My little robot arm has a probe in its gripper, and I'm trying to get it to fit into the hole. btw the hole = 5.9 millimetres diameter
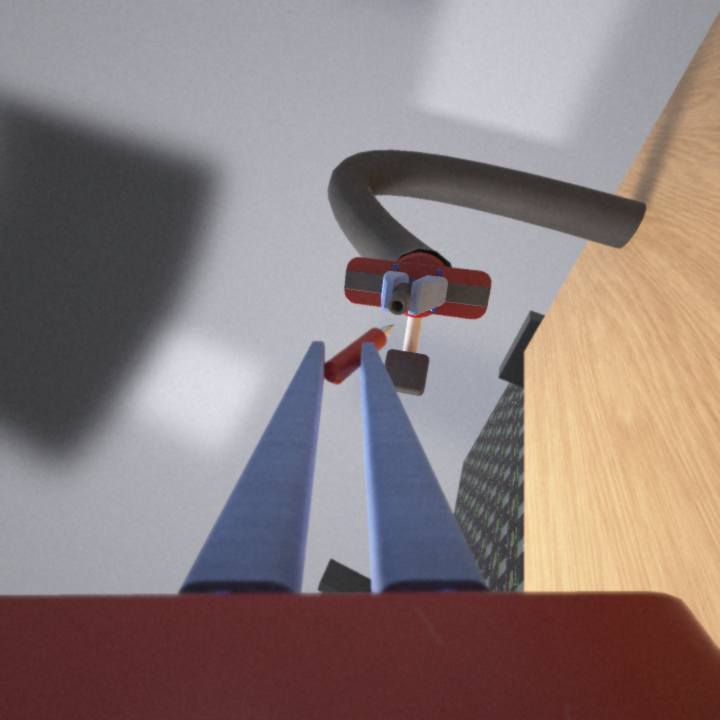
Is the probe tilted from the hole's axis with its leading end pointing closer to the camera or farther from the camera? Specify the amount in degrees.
Closer, 7°
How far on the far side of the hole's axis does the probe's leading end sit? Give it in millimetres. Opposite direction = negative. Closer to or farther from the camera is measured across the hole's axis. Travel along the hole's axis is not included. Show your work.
Leading end at (393,325), hole at (397,306)
Gap along the axis ≈ 11.8 mm
Pushed straight in, it lands at (396,315)
Its miss has a component of 8.9 px farther from the camera
Scale that way ≈ 1.83 px/mm
Offset = 8.9 / 1.83 = 4.9 mm
Final answer: 4.9
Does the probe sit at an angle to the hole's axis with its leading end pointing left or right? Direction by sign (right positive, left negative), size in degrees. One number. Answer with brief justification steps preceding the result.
Leading end at (393,325)
50 mm back along its center line: (330,374)
If it were straight, that would be at (371,382)
The difference has a component of 41.2 px left
At about 2.68 px/mm, that's 41.2 / 2.68 = 15.4 mm
Its back end leans asin(15.4 / 50) = 18° that way, so its leading end points right
Final answer: 18
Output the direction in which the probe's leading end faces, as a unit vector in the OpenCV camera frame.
[0.54, -0.43, 0.72]
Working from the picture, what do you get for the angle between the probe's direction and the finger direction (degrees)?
34°
